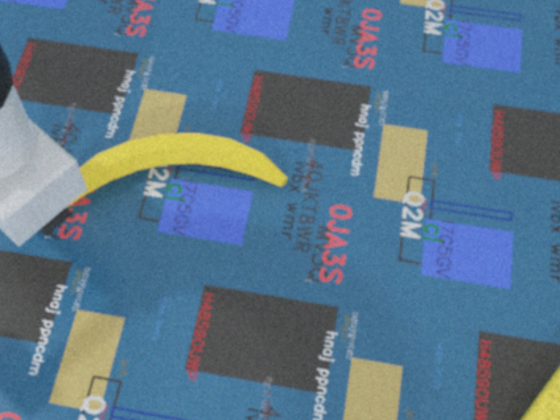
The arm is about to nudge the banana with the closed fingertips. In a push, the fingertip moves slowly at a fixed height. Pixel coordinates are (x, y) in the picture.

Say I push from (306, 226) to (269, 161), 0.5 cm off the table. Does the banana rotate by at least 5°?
Yes.

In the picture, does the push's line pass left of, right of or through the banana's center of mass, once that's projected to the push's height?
Right of it

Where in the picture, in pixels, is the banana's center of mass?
(166, 159)
